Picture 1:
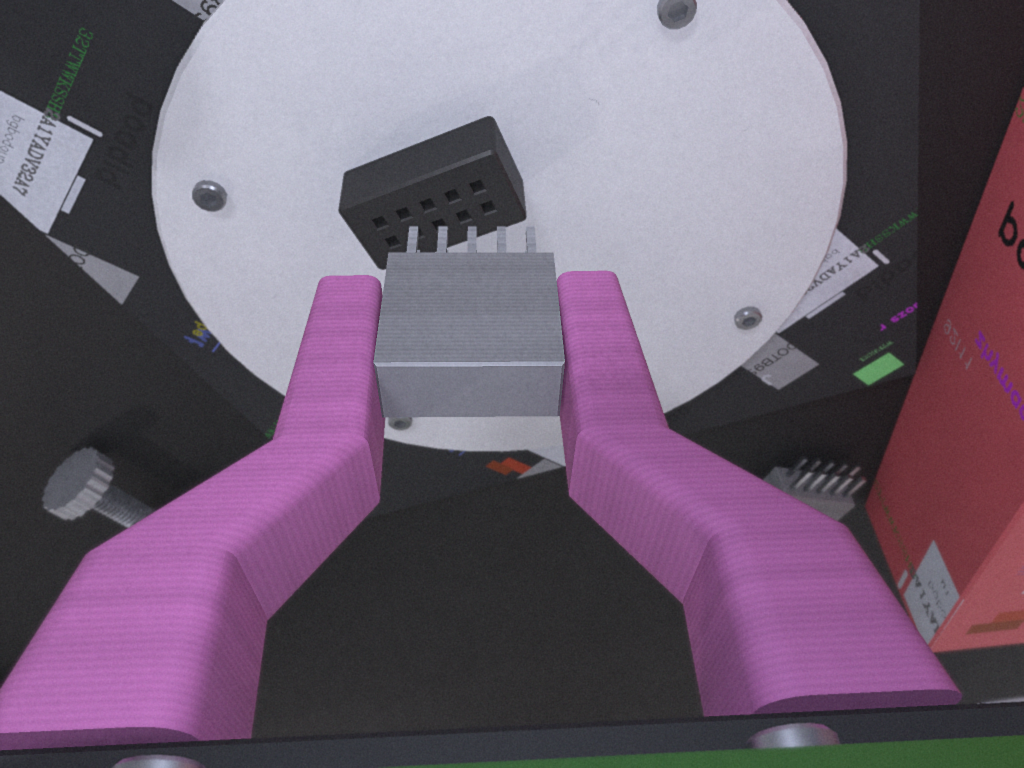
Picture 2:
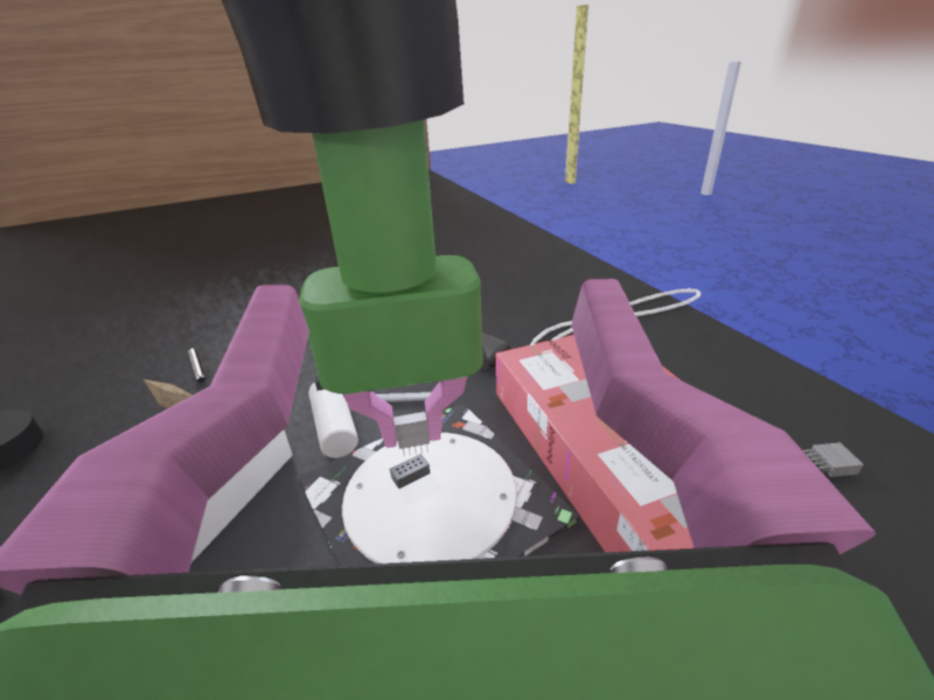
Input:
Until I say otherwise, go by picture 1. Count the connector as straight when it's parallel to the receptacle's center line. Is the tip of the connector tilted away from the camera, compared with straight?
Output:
Yes
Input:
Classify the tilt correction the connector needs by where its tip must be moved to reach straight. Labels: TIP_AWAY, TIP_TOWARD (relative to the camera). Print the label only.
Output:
TIP_TOWARD
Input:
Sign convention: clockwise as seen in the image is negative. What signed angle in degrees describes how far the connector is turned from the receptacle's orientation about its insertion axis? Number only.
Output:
-23
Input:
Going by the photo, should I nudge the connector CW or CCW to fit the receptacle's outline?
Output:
Nudge it 23° CCW.
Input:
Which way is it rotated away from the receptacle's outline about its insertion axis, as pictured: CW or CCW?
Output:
CW
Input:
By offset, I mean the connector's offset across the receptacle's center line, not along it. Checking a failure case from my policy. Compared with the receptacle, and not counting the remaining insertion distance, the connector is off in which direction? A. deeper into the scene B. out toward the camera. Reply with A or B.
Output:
B
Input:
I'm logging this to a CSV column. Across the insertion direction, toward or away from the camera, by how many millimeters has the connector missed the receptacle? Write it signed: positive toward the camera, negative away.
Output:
2.4
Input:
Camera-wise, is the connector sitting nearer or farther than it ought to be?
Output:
nearer
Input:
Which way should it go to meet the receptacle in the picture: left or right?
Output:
Left
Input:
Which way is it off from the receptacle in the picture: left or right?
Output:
Right
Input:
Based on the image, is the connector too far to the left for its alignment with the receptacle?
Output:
No
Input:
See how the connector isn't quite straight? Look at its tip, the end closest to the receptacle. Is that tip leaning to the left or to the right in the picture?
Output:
Right
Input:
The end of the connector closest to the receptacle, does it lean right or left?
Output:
It leans right.
